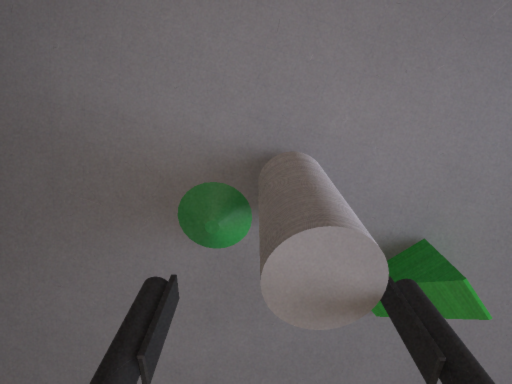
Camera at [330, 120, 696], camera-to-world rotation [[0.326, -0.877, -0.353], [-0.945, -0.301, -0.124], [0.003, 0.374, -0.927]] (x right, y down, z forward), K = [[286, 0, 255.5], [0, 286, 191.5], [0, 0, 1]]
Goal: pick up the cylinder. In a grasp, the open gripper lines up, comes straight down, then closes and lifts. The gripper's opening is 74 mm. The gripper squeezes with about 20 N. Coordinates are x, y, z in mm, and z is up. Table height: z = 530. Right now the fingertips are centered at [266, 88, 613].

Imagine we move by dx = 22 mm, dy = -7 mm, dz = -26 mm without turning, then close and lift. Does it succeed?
Yes.

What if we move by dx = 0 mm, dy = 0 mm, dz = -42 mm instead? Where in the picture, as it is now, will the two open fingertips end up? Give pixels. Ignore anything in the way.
[199, 228] and [347, 230]
